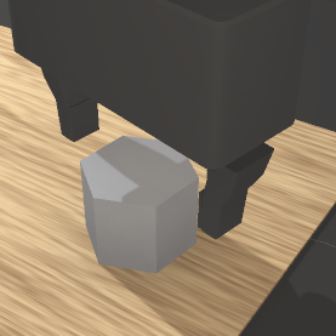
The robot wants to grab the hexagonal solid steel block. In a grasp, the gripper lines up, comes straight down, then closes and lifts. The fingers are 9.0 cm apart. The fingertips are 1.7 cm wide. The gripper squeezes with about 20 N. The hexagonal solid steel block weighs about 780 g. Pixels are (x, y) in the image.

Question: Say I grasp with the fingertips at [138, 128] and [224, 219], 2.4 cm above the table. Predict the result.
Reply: It slips out of the fingers as they lift.
